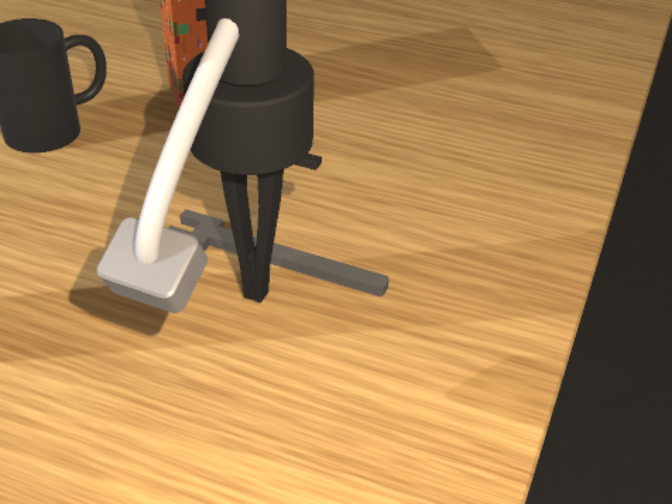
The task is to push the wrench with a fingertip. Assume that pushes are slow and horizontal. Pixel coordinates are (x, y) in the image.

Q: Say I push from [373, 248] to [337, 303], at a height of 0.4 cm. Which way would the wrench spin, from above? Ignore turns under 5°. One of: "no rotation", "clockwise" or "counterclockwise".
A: clockwise
